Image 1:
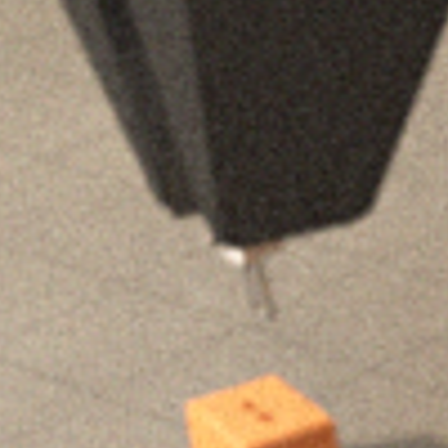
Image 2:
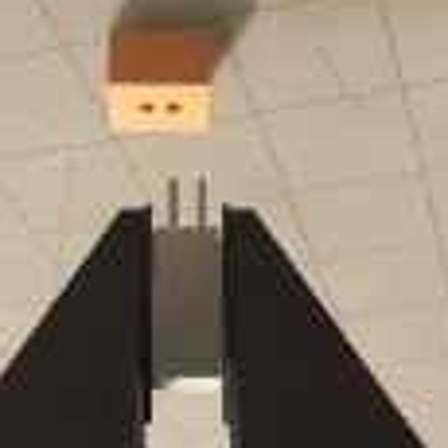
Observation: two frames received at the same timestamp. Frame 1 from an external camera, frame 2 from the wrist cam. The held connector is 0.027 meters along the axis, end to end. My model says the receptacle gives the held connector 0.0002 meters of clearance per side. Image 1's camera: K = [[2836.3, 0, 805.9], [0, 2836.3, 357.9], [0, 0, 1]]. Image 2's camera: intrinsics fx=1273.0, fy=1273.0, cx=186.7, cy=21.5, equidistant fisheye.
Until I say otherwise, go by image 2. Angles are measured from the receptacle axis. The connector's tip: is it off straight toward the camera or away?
Toward, by 5°.
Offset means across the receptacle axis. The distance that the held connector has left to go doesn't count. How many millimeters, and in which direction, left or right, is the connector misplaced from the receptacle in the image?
3.5 mm, right
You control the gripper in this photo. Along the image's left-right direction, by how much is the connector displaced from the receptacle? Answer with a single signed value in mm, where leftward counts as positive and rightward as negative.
-3.5 mm
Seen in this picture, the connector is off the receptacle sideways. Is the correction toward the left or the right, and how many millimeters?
Toward the left, 3.5 mm
